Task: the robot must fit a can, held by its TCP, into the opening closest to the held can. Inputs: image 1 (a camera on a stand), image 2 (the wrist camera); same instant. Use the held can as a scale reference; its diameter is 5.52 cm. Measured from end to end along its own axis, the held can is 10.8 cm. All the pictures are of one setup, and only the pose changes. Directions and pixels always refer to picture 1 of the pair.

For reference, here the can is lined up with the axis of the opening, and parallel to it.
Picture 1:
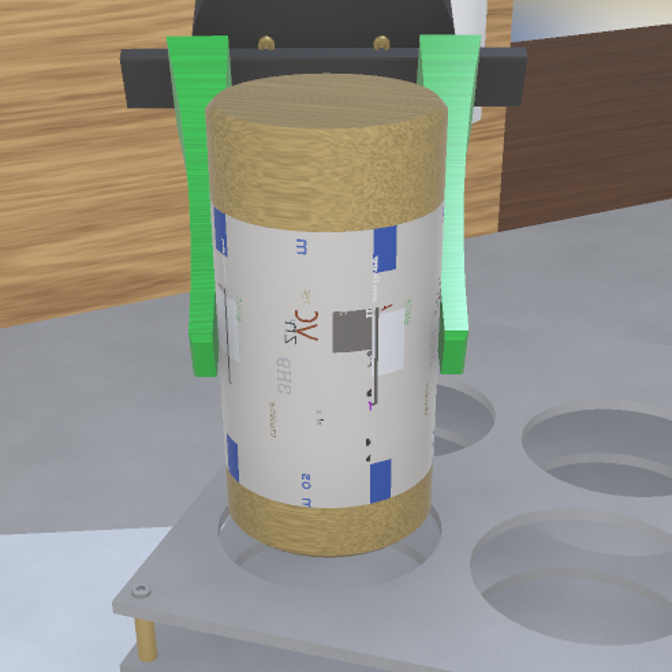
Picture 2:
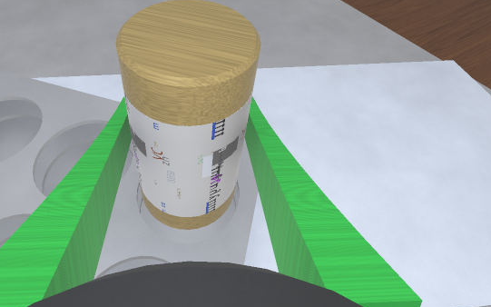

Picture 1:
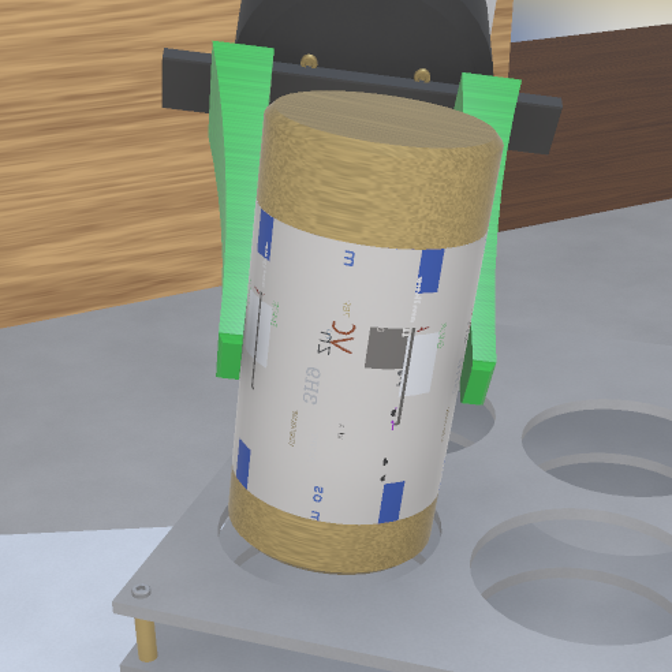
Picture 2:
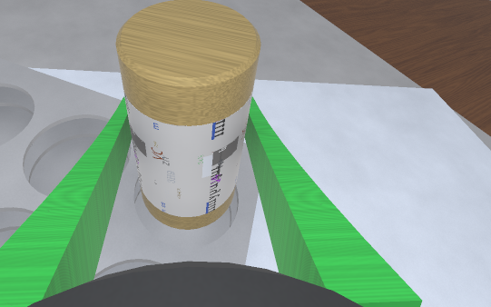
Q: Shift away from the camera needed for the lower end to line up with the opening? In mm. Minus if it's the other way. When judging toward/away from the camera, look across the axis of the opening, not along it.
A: +3.9
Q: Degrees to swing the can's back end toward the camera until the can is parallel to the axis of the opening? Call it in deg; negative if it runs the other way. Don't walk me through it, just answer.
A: +2
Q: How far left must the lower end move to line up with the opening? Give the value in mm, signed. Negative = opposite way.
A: -0.1
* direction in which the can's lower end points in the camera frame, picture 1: [-0.12, 0.87, 0.49]
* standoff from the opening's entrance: 3.5 mm

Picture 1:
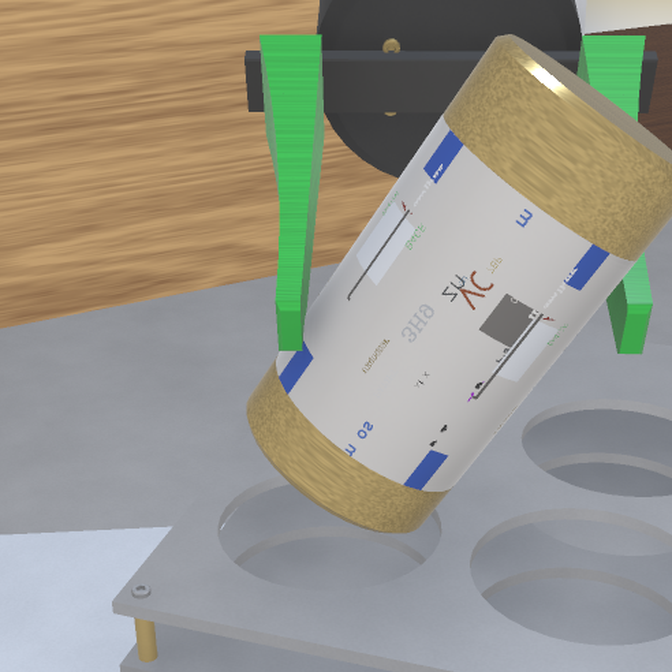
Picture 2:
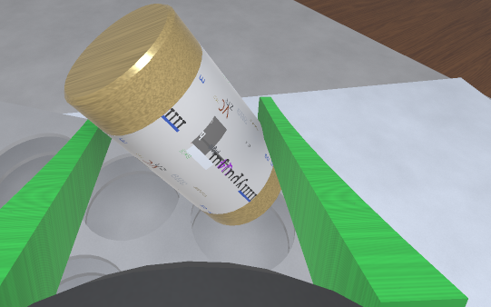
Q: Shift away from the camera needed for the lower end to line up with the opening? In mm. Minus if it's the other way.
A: +9.8
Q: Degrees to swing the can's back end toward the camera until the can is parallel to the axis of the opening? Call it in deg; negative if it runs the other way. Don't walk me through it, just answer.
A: +1
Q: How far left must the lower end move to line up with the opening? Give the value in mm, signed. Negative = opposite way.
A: +1.2
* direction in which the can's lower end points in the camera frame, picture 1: [-0.55, 0.72, 0.42]
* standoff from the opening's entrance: 25.3 mm

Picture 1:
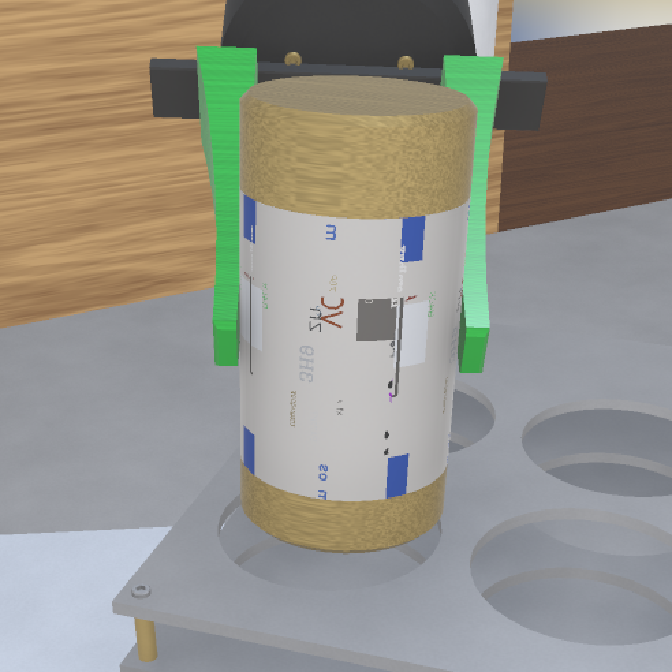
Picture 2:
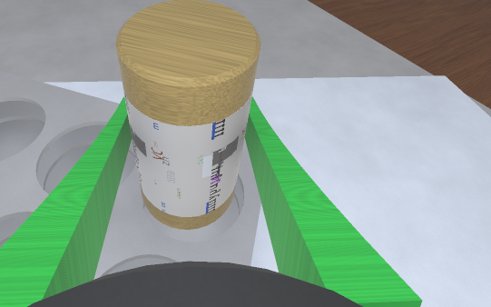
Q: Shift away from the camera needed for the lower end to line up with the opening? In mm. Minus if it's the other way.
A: +0.1
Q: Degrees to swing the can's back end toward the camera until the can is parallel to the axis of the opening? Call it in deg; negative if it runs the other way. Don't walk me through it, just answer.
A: +4
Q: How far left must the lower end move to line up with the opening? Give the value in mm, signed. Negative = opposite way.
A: +3.4
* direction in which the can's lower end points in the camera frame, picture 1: [-0.04, 0.88, 0.47]
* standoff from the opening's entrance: 6.4 mm
